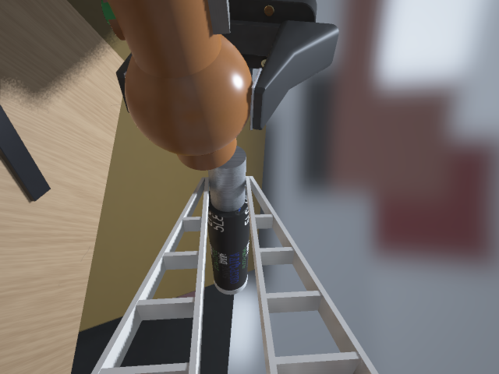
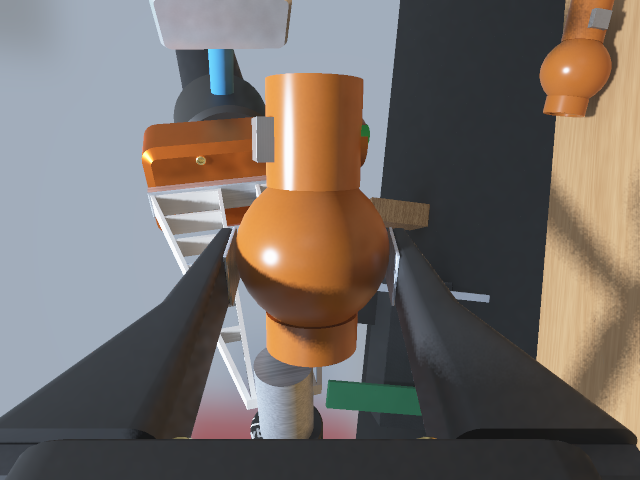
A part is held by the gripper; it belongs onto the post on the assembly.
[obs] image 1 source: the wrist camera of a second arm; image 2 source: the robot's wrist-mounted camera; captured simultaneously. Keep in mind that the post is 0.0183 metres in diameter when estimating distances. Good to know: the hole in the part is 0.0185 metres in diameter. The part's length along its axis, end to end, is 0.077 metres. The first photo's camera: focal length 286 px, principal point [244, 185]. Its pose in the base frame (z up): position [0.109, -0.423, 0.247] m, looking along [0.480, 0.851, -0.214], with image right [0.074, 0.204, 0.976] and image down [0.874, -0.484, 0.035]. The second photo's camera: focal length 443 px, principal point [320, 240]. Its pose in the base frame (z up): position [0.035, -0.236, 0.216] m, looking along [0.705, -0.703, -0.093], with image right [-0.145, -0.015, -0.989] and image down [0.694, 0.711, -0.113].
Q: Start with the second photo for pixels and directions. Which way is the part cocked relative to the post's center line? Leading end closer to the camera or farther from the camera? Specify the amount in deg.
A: 17 deg closer

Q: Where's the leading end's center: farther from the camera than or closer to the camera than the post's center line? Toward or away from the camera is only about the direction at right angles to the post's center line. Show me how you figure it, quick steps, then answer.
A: The second photo: leading end at [311, 345], post at [283, 363]
The first photo: leading end at [206, 144], post at [226, 155]
Let g be the gap along the axis, d the offset away from the second photo's camera, and s the offset to the right in the second photo
s ≈ 8.9 mm
In the second photo it looks 4.6 mm out along the axis: 0.7 g + 0.72 d - 0.03 s = 4.6
In the first photo it looks 5.2 mm out along the axis: 0.78 g - 0.62 d + 0.12 s = 5.2
Solving: g = 6.0 mm, d = 0.9 mm
Final answer: farther

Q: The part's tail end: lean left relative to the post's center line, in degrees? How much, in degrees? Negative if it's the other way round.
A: -2

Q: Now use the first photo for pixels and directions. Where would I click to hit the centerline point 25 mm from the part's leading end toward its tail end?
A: [194, 104]

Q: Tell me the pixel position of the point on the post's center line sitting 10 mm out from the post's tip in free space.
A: [225, 137]

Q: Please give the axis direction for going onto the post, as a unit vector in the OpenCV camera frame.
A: [-0.02, 0.71, 0.71]

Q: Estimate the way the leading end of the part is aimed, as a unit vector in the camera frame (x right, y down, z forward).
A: [0.06, 0.47, 0.88]

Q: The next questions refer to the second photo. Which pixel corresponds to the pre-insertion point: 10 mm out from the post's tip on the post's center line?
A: [281, 339]

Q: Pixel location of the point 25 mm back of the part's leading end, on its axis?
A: [312, 266]

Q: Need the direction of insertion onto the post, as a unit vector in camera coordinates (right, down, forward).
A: [0.00, 0.86, 0.51]

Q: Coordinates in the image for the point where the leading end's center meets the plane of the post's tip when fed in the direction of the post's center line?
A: [311, 359]

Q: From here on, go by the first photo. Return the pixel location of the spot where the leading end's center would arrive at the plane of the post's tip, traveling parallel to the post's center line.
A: [207, 155]

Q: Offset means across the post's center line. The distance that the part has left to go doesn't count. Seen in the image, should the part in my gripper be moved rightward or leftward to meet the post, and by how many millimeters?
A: Rightward, 8.8 mm

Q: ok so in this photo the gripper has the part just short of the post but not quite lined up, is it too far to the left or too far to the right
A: too far to the left
